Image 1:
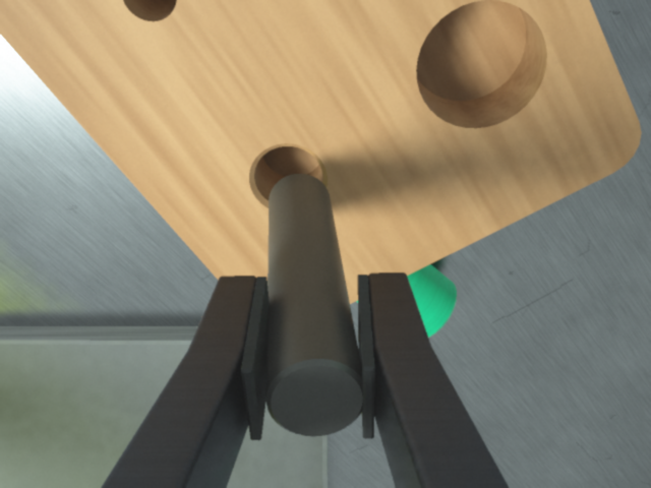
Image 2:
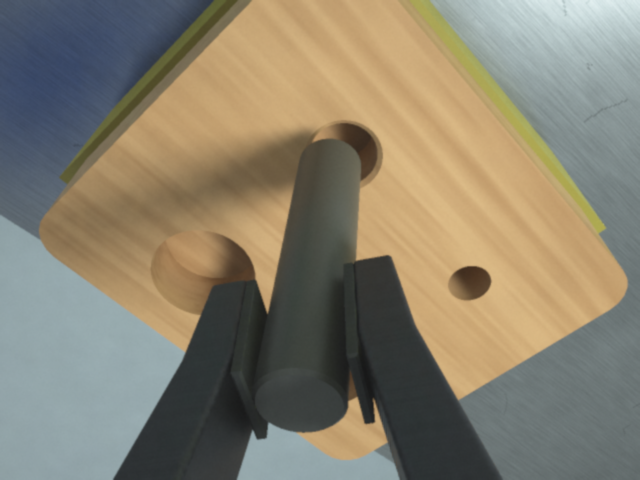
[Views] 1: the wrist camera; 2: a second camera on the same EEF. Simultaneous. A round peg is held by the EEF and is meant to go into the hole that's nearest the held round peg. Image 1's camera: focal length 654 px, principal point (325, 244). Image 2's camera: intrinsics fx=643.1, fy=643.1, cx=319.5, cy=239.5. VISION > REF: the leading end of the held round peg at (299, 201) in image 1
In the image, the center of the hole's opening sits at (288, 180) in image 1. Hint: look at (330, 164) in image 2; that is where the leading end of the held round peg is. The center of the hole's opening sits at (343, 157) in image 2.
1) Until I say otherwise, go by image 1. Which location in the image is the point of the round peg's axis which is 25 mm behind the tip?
(303, 250)

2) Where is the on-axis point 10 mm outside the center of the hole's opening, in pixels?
(285, 198)

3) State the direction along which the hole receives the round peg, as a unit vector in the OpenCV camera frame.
[0.01, -0.53, 0.85]

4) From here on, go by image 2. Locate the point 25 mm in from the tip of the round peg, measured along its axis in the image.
(322, 225)

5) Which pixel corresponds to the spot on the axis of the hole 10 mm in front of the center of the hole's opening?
(344, 175)

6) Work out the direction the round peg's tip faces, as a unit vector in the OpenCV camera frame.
[0.08, -0.60, 0.80]

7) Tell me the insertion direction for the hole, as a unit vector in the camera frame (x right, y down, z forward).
[0.01, -0.53, 0.85]

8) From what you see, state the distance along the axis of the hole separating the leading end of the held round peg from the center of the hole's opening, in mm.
7.4

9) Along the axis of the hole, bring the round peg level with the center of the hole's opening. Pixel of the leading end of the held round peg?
(330, 152)

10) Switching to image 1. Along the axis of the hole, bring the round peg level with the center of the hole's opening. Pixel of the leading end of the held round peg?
(300, 187)

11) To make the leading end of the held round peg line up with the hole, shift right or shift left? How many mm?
3.3 mm left

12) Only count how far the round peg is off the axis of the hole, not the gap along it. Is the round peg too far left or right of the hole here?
right

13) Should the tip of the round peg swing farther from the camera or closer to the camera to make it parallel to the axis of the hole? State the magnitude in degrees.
5 degrees closer

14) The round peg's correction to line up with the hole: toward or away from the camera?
Toward

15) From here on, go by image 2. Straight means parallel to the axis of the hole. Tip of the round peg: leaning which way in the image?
Right

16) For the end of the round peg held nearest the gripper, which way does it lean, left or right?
left
